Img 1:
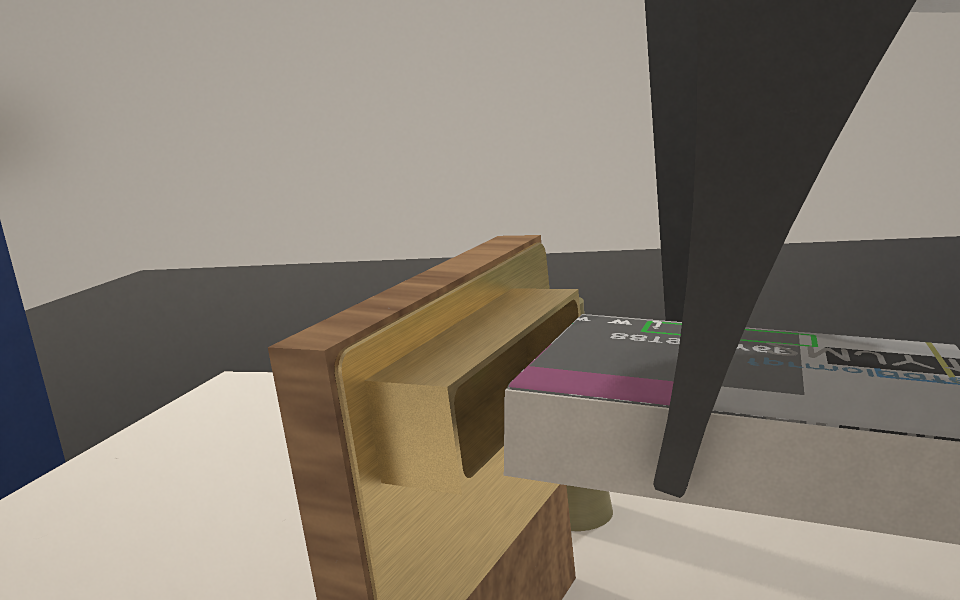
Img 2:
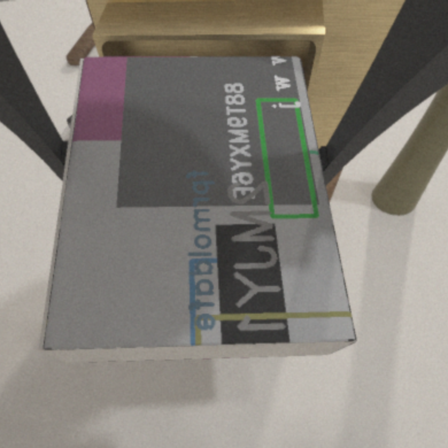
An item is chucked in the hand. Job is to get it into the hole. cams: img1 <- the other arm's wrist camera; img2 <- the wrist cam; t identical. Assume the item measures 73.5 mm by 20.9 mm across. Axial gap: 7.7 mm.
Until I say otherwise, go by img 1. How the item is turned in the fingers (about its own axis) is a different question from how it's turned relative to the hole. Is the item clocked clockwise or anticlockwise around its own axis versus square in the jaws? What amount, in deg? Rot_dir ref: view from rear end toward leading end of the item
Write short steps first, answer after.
Across its leading end, its midline runs from (548, 420) to (550, 344)
Square in the fingers, that would run from (548, 420) to (550, 344)
So it's rolled about 0°
Answer: 0 degrees
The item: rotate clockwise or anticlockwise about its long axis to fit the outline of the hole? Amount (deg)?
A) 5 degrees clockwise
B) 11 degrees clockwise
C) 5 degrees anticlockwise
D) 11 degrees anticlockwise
C
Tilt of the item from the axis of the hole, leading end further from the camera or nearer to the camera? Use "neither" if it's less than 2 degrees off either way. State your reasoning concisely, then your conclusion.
If it were straight, the item would be seen about 67° from end-on
It's seen about 76° from end-on
Its rear end leans 76 - 67 = 9° further from the camera, so its leading end points nearer to the camera
Answer: nearer
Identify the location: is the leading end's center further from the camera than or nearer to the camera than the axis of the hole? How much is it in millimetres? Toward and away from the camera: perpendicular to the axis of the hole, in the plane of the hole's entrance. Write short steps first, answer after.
Img 1: leading end at (549, 382), hole at (528, 377)
Img 2: leading end at (192, 84), hole at (206, 72)
Let g be the gap along the axis, d the offset away from img 1's camera, and s the offset downward in img 1
s ≈ 1.0 mm
In img 1 it looks 5.4 mm out along the axis: 0.91 g + 0.42 d = 5.4
In img 2 it looks -4.1 mm across the axis (right is positive): 0.99 d - 0.17 s = -4.1
Solving: g = 7.8 mm, d = -4.0 mm
Answer: nearer, 4.0 mm
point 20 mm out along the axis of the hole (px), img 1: (601, 382)
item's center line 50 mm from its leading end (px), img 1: (760, 406)
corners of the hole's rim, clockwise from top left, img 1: (452, 391), (576, 296), (583, 367), (464, 484)
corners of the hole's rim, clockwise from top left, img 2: (98, 40), (318, 39), (305, 101), (116, 99)
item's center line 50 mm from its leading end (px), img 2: (196, 202)
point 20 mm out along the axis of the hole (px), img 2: (200, 108)
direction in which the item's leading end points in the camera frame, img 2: [-0.03, -0.93, 0.38]
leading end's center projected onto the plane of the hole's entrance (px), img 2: (195, 70)
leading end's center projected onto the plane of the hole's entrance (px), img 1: (521, 381)
